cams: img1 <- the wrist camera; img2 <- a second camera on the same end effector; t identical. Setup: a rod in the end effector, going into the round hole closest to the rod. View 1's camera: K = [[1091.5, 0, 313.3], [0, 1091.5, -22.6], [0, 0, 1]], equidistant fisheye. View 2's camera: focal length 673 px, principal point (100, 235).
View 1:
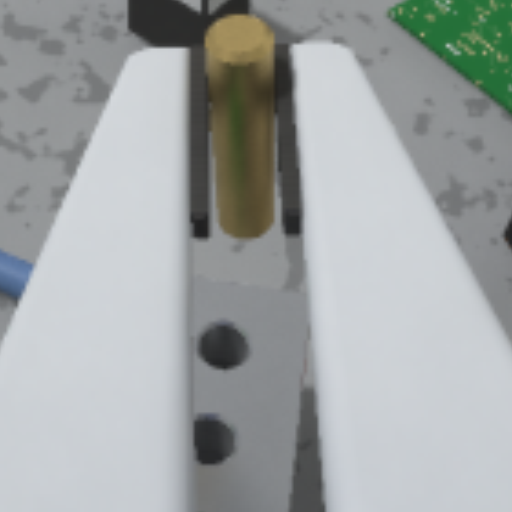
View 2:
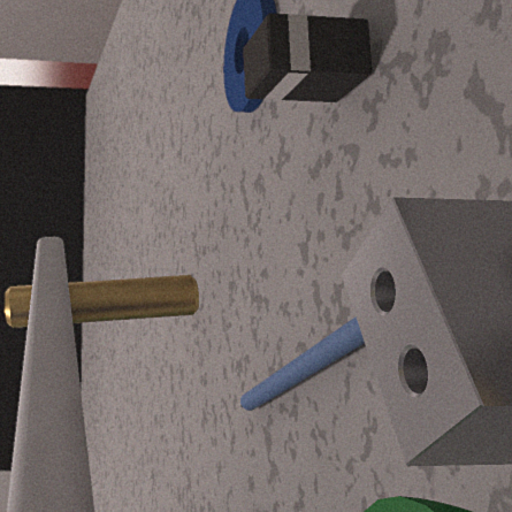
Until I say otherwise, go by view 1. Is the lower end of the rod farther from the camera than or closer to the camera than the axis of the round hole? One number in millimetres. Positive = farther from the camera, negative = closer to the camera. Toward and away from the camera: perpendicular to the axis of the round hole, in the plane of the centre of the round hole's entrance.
-1

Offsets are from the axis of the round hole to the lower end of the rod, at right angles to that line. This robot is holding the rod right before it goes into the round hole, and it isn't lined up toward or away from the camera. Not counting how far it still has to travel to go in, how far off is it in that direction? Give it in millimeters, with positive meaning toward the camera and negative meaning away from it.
+1 mm

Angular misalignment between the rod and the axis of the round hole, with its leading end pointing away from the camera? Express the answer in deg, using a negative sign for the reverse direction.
1

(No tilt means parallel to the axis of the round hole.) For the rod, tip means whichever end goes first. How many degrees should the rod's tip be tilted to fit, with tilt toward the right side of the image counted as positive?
-6°

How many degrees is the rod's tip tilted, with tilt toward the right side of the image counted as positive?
6°
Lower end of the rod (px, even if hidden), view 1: (246, 220)
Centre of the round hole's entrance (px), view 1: (223, 345)
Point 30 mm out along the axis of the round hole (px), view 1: (241, 233)
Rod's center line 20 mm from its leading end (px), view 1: (242, 116)
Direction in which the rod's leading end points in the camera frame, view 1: [-0.03, 0.74, 0.67]
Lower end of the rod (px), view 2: (196, 294)
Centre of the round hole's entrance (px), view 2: (382, 291)
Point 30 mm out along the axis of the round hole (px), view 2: (222, 289)
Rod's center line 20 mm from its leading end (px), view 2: (82, 302)
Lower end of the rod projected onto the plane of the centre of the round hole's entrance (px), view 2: (385, 296)
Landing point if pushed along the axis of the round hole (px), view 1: (225, 353)
